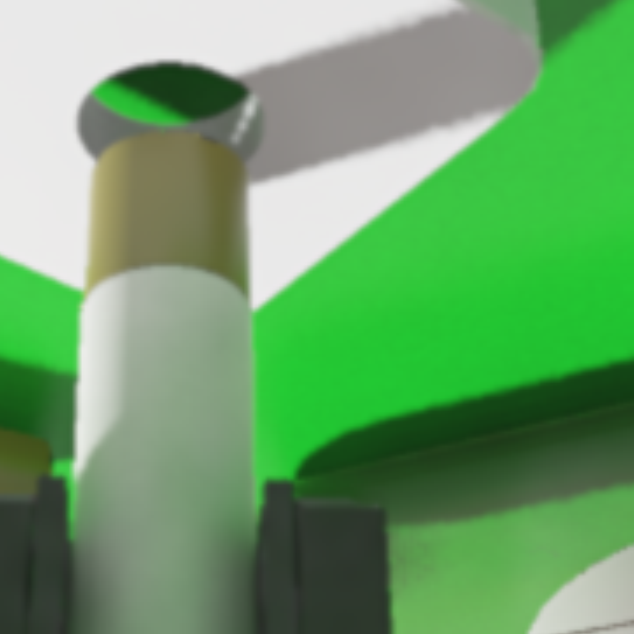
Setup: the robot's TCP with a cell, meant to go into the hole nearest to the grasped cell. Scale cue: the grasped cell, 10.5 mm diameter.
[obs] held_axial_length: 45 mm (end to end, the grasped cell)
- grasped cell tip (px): (169, 179)
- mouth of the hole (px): (169, 126)
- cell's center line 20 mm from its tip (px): (165, 439)
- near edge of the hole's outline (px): (171, 59)
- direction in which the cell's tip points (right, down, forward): [0.02, -0.83, 0.55]
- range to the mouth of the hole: 12.8 cm
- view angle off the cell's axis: 50°
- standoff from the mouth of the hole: 2.2 mm
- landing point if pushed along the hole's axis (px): (170, 154)
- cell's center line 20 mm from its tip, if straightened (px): (165, 438)

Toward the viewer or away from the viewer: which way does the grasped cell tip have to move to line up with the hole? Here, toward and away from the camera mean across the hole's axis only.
toward

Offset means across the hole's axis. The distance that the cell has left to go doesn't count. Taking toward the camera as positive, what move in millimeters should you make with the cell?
2.7 mm
